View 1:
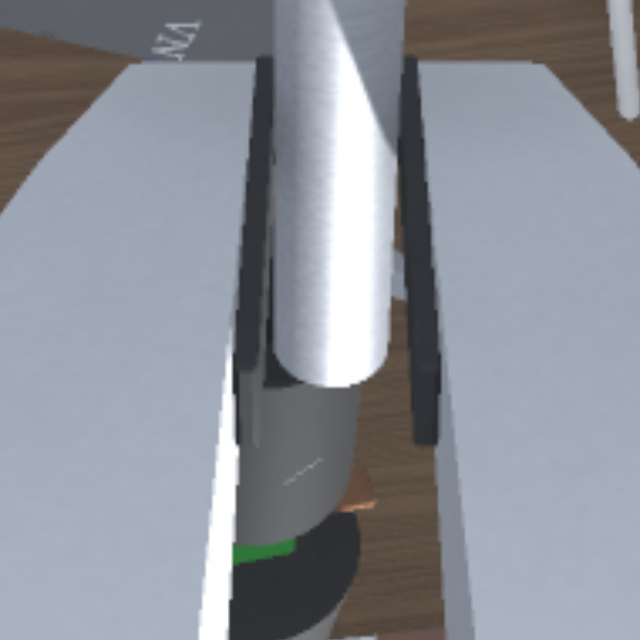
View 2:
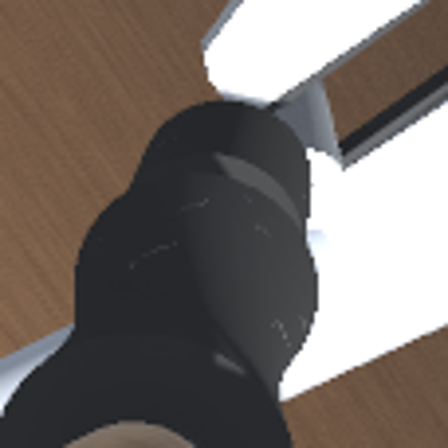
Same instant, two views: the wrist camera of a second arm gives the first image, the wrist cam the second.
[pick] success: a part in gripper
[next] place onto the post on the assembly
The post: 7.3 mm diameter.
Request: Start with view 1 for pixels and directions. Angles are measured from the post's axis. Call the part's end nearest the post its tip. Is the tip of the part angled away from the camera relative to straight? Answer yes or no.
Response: no

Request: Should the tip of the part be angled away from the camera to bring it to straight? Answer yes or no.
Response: yes
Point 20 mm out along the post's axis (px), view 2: (317, 265)
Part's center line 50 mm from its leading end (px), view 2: (161, 411)
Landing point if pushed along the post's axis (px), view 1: (260, 288)
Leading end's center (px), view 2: (225, 183)
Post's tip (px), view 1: (331, 343)

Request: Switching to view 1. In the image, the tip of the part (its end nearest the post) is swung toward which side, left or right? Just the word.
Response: right

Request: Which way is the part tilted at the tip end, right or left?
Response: Right

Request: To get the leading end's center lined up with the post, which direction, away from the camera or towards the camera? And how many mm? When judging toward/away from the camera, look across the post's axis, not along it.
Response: Towards, 5 mm

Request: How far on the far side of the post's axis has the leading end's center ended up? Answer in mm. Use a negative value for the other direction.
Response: 5
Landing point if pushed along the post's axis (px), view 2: (225, 180)
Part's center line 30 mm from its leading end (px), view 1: (243, 558)

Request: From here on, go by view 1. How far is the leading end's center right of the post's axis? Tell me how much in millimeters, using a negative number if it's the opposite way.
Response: -5

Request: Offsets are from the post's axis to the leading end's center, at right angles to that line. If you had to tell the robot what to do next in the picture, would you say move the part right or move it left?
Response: I'd say move it right.
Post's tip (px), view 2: (304, 190)
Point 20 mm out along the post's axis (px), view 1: (325, 546)
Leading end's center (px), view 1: (260, 296)
